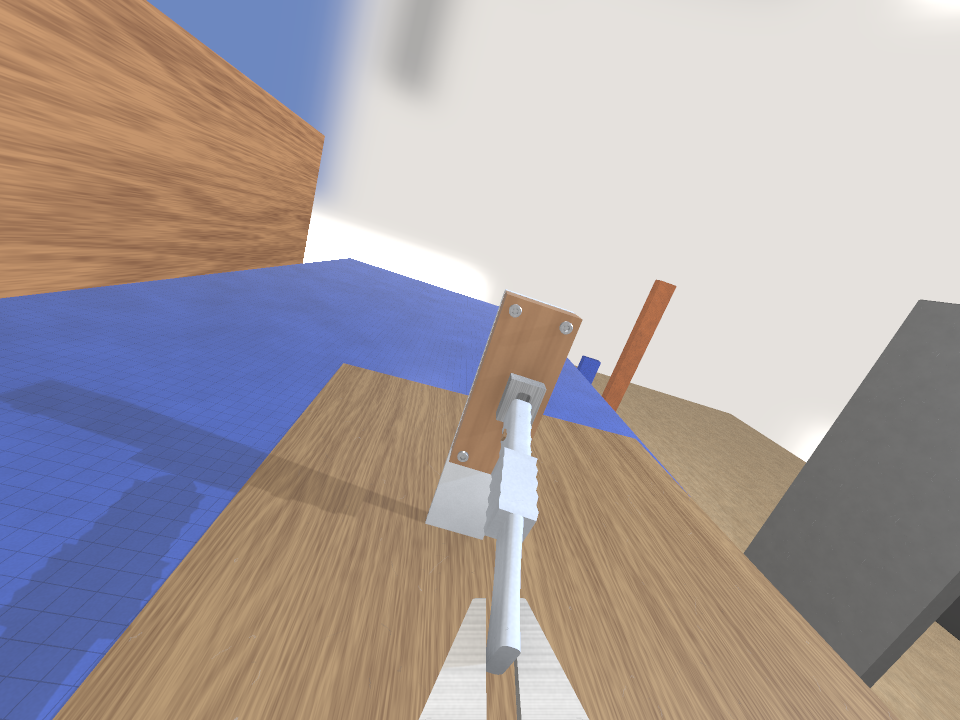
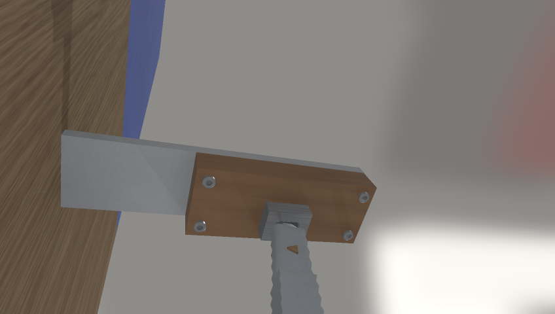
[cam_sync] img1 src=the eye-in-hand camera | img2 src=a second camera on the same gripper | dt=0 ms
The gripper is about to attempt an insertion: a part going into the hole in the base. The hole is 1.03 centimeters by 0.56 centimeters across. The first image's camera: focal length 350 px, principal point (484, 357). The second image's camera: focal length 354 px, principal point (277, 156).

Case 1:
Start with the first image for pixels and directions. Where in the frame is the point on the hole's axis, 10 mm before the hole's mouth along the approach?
(522, 415)

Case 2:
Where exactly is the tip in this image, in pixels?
(517, 405)

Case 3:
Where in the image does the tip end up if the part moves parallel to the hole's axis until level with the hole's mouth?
(517, 404)

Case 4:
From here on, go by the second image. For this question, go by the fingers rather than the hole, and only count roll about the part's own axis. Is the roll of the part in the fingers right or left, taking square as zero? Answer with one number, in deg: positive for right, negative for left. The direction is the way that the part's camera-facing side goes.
19

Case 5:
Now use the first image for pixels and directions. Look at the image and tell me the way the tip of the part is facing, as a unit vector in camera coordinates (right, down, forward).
[0.12, -0.46, 0.88]

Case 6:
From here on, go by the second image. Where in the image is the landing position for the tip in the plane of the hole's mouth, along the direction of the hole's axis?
(287, 224)

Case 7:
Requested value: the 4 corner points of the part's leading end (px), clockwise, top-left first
(283, 222), (293, 224), (291, 229), (281, 226)

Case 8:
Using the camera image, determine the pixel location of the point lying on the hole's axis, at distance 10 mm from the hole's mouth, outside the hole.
(292, 242)

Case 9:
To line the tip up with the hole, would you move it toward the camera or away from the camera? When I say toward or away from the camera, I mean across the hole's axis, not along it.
away

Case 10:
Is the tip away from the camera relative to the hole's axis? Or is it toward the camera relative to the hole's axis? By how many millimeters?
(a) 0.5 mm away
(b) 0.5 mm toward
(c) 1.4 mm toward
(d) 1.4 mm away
c

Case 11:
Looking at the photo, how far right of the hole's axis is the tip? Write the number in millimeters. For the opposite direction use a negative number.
0.6

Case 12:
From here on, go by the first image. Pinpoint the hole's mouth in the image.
(520, 405)

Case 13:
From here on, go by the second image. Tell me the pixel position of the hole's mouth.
(286, 227)

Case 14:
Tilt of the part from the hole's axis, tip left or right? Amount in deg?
9 deg right

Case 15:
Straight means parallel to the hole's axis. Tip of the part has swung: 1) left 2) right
2

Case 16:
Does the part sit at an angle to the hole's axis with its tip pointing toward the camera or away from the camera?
away

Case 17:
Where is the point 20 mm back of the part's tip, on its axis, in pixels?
(290, 254)

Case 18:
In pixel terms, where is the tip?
(287, 225)

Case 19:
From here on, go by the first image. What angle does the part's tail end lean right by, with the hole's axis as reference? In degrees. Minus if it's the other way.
-8

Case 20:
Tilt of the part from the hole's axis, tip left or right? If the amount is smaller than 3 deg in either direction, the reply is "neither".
right

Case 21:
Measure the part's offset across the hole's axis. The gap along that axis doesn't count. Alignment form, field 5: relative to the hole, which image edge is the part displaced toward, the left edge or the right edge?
Left edge

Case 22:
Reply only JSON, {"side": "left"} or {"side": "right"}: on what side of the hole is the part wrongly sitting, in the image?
{"side": "left"}
